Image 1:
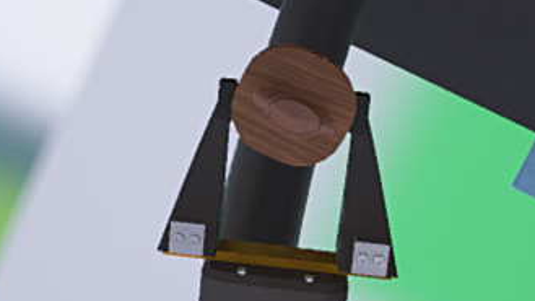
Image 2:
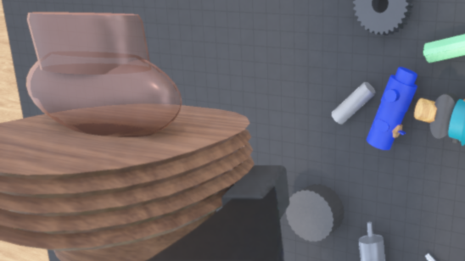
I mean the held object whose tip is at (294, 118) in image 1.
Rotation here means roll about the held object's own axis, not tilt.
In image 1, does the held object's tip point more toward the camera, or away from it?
toward
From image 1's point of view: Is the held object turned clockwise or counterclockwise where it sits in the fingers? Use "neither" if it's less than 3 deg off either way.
clockwise
